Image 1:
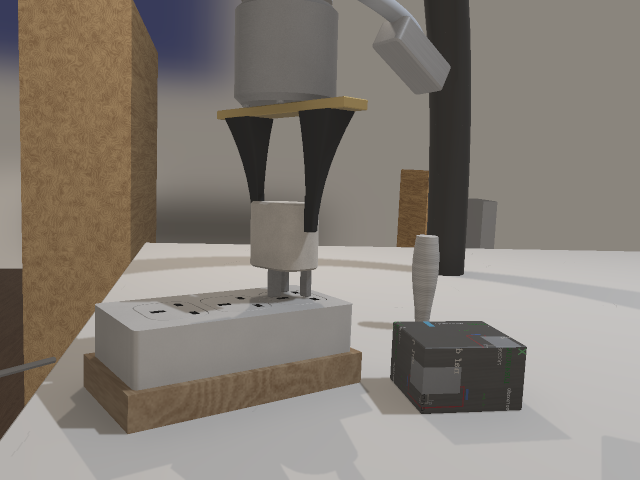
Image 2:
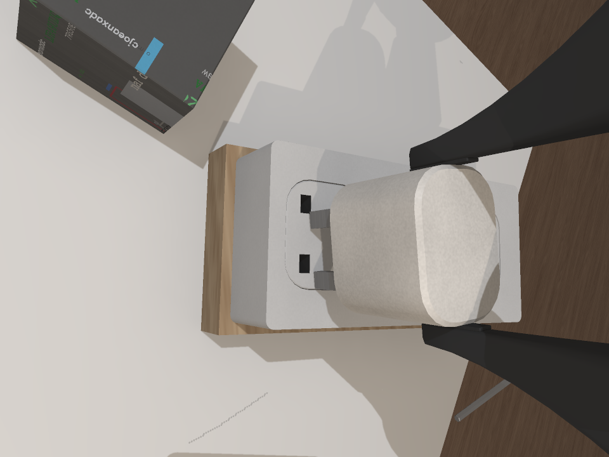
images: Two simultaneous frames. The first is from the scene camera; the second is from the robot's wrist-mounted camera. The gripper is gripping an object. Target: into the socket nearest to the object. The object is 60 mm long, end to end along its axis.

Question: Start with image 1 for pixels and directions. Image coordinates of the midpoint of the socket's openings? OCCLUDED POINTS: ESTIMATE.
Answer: (292, 297)
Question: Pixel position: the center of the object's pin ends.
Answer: (283, 295)
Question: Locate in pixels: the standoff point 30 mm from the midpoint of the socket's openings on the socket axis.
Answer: (294, 251)
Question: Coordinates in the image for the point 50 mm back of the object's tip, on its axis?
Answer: (284, 218)
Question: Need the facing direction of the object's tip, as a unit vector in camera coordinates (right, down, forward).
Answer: [-0.02, 1.00, 0.09]
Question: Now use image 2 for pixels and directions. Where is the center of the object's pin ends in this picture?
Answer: (336, 247)
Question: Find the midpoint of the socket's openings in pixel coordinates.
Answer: (326, 235)
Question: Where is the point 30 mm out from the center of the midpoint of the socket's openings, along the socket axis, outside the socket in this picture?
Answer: (378, 229)
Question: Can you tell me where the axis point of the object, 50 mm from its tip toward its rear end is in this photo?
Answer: (435, 245)
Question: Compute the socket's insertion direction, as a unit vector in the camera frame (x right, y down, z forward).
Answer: [-0.53, 0.08, 0.85]
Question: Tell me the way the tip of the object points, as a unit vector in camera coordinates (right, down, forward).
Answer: [-0.52, 0.05, 0.85]
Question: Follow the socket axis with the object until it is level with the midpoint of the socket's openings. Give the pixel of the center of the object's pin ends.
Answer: (335, 248)
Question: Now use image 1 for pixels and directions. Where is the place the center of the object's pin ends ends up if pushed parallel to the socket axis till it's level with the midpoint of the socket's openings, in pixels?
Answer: (283, 296)
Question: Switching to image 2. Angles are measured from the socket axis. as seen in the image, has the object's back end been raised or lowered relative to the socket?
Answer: it's been lowered.
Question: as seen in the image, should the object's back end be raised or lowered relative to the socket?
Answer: it should be raised.
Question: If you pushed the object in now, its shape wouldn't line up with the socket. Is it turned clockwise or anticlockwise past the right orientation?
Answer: It's turned anticlockwise past it.
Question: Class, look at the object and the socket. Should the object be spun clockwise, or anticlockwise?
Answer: clockwise
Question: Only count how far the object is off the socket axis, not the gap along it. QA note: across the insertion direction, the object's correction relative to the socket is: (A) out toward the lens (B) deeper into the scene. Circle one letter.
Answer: A
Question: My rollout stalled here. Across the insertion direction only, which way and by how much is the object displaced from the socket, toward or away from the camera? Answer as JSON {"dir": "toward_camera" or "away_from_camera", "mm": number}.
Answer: {"dir": "away_from_camera", "mm": 3.7}
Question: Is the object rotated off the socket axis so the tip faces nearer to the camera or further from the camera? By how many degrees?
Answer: further, 0.4 degrees
